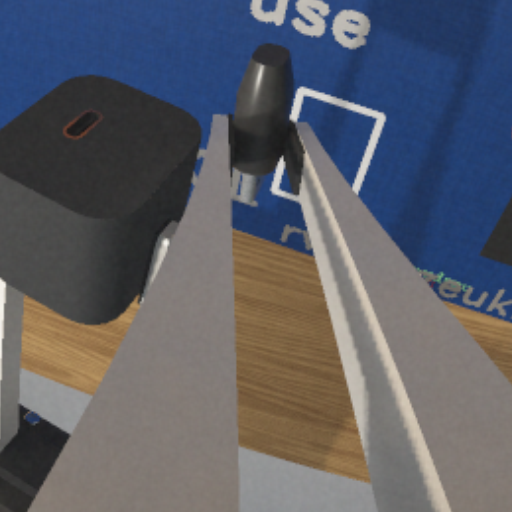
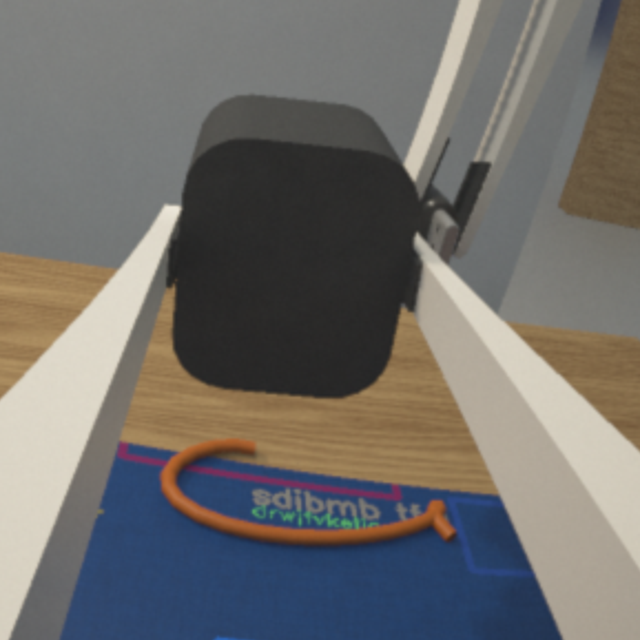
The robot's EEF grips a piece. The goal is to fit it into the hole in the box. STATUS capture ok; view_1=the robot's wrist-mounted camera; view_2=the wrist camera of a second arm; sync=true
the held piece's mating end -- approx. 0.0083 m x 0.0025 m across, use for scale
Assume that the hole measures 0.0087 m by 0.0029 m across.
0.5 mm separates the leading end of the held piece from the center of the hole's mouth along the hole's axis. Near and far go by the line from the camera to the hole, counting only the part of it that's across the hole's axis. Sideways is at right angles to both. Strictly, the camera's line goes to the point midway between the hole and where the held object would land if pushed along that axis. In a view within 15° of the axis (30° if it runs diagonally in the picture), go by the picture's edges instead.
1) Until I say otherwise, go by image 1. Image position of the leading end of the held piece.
[252, 189]

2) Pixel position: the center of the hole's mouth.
[83, 123]

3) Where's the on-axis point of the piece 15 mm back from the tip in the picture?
[262, 115]

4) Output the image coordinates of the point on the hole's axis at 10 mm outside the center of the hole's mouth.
[87, 77]

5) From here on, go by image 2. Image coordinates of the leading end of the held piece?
[448, 246]

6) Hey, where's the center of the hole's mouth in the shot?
[258, 214]

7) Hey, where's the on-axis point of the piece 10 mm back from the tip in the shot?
[429, 224]

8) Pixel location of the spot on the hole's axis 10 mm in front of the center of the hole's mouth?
[258, 195]

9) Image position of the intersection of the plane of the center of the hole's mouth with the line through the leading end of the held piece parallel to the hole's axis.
[448, 248]

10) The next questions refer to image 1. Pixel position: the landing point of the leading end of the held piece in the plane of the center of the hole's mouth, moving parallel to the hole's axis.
[251, 191]

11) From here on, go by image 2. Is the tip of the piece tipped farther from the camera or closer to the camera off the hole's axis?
farther

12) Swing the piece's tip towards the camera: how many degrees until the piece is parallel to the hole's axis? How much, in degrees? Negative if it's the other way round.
+3

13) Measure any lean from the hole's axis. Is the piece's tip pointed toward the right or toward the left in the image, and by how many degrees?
Toward the right, 6°

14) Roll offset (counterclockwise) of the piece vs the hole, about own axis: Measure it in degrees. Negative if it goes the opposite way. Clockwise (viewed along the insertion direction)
+5

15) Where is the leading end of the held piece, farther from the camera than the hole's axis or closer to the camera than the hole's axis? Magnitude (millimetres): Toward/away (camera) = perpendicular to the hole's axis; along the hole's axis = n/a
16 mm farther

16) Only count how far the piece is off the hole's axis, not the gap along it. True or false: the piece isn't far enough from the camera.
False

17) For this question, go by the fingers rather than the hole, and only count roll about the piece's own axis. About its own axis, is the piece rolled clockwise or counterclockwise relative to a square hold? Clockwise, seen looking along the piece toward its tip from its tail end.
clockwise

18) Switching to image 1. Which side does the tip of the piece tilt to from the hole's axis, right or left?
right

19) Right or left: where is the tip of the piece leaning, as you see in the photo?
right
